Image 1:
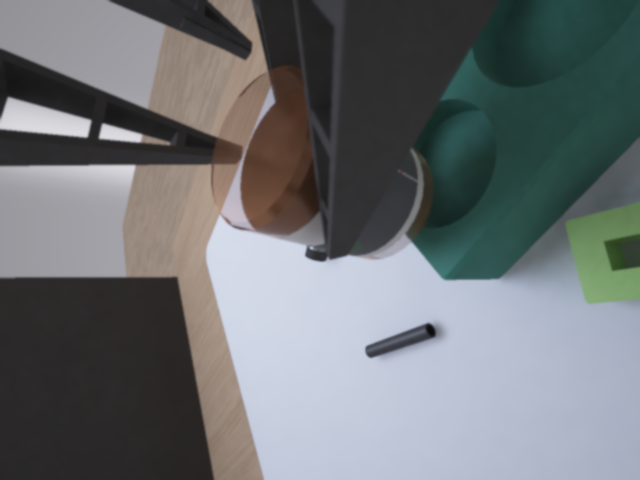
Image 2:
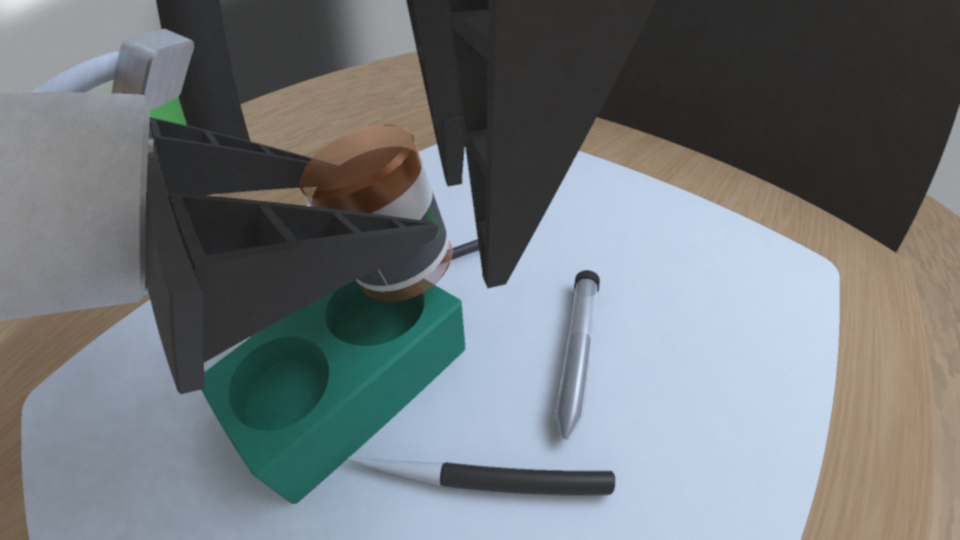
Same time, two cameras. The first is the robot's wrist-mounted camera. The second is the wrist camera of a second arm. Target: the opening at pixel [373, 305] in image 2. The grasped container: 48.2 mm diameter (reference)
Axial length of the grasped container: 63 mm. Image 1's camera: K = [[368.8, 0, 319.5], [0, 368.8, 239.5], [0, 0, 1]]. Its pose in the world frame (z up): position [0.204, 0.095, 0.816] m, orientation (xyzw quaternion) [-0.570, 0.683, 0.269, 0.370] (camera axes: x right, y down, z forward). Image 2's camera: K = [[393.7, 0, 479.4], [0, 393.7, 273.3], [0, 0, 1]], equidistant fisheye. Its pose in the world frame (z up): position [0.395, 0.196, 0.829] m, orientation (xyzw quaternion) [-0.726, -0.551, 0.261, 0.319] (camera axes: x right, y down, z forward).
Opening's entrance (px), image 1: (434, 164)
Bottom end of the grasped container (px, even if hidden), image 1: (379, 201)
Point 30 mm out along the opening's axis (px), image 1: (379, 149)
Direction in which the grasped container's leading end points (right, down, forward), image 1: [0.68, 0.18, 0.71]
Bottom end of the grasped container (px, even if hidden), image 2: (405, 263)
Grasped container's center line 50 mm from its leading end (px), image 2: (365, 181)
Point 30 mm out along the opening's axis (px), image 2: (359, 256)
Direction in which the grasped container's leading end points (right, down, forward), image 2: [0.20, 0.64, 0.74]
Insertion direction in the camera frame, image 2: [0.03, 0.75, 0.66]
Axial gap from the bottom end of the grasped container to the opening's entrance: 12.9 mm
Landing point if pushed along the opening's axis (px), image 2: (408, 283)
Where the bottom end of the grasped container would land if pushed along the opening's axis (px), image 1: (401, 205)
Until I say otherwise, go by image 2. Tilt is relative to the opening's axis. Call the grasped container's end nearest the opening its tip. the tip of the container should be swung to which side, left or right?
left
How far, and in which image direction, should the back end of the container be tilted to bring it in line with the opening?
12° to the right
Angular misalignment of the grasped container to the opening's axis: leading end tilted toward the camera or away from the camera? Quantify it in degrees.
Away, 4°
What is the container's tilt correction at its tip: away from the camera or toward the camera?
The tip needs 4° toward the camera.
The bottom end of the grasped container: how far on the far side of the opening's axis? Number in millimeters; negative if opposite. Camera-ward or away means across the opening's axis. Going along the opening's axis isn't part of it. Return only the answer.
9.5
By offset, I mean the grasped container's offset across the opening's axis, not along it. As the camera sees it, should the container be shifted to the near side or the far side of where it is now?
the near side
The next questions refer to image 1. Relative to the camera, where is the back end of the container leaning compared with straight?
Toward the camera
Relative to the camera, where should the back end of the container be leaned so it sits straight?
Away from the camera
